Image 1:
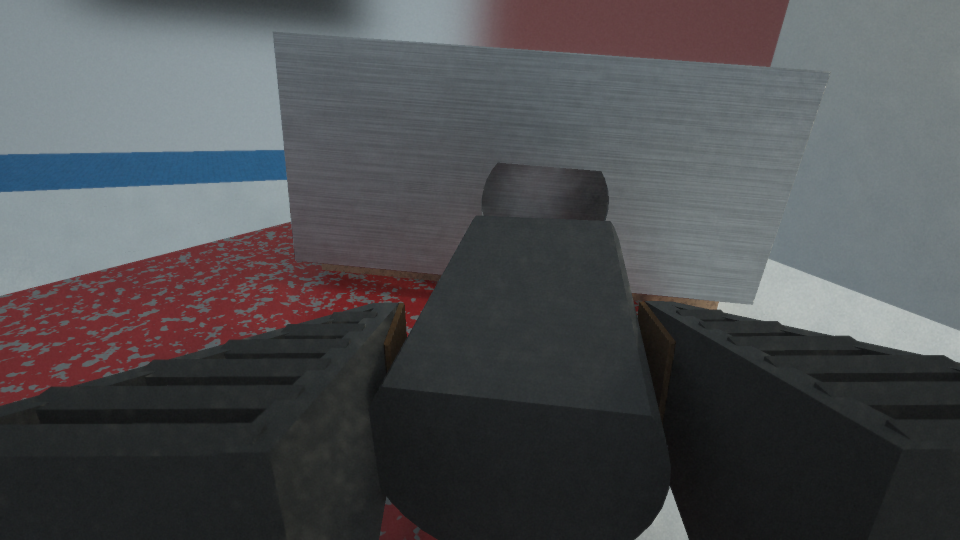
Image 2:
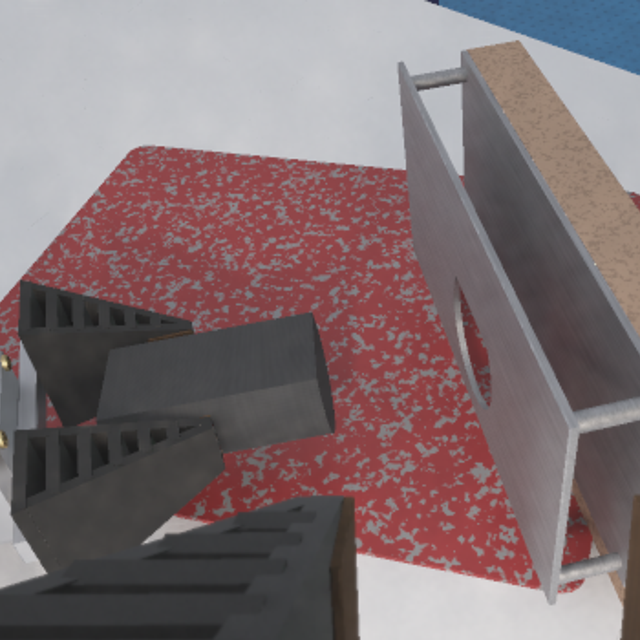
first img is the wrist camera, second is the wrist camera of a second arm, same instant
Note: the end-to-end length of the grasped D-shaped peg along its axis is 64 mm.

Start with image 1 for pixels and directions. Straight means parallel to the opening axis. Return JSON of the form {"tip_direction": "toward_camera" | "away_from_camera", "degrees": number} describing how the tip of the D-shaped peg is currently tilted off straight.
{"tip_direction": "toward_camera", "degrees": 2}
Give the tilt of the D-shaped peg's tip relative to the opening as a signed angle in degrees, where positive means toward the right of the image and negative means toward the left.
+6°
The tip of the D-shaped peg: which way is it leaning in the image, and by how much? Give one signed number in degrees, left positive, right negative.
-6°
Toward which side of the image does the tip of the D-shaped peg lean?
Right
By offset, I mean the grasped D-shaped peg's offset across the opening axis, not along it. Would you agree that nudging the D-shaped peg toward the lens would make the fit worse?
No
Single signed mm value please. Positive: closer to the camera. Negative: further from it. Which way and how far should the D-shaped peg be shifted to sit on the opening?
0.7
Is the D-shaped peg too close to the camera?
No.
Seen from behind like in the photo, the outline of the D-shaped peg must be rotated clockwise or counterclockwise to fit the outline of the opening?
clockwise
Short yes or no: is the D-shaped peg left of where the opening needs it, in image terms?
Yes
